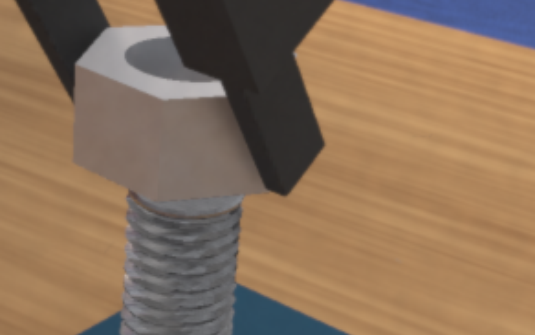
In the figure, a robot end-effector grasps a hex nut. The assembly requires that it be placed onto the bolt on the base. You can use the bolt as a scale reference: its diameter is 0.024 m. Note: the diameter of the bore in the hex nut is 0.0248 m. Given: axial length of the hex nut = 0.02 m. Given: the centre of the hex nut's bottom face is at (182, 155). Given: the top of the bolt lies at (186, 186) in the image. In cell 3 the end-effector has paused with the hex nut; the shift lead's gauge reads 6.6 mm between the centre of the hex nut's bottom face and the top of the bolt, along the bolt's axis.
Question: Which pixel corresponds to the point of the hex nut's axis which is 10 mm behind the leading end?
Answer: (185, 108)
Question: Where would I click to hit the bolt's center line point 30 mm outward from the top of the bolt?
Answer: (195, 44)
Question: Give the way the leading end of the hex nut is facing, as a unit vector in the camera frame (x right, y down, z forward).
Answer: [-0.08, 0.89, 0.44]
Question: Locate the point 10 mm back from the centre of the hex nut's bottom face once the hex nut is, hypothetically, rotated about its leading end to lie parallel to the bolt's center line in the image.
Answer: (185, 109)
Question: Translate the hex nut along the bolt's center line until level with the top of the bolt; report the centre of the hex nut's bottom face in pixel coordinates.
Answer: (180, 185)
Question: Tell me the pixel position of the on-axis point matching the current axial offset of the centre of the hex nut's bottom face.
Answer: (188, 156)
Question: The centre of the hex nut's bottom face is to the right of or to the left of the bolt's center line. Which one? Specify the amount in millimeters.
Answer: 1 mm left
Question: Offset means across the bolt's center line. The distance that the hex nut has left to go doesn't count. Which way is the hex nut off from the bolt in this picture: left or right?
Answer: left
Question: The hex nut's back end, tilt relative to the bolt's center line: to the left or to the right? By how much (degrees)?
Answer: 0 degrees
